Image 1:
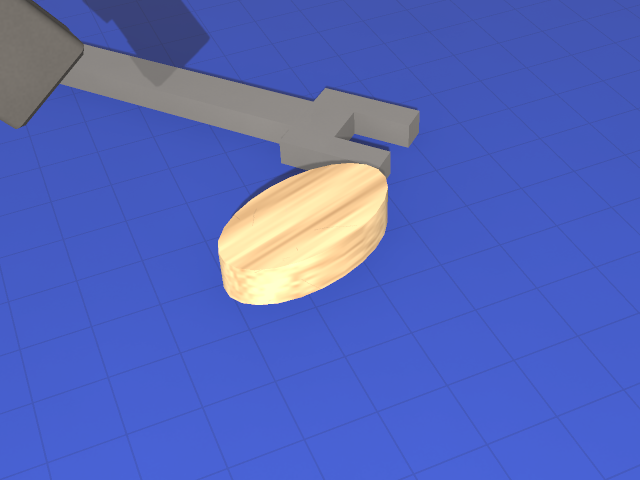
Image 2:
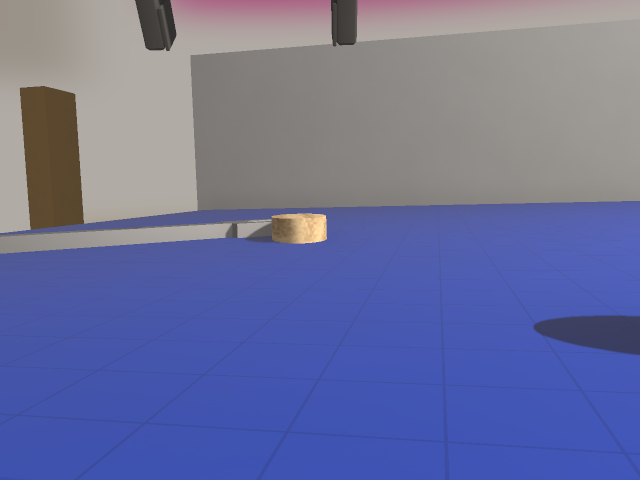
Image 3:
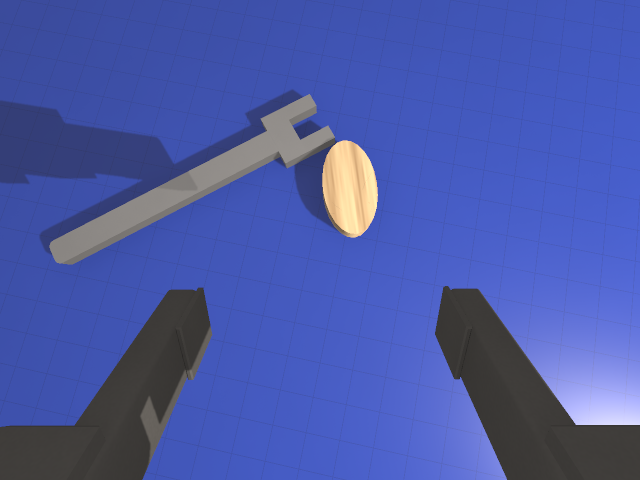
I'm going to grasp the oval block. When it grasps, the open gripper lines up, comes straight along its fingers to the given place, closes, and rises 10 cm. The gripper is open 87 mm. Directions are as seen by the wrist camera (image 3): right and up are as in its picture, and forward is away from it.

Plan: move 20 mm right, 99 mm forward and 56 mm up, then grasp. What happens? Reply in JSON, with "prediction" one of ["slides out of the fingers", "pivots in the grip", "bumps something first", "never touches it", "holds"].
{"prediction": "never touches it"}

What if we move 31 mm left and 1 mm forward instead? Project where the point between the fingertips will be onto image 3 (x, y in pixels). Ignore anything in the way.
[241, 310]

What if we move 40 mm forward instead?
[322, 294]

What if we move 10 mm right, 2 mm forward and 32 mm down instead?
[348, 392]

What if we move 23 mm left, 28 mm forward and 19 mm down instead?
[272, 339]

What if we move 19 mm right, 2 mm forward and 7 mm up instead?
[372, 290]

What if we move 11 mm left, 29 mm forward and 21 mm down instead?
[299, 343]

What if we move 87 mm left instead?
[92, 310]
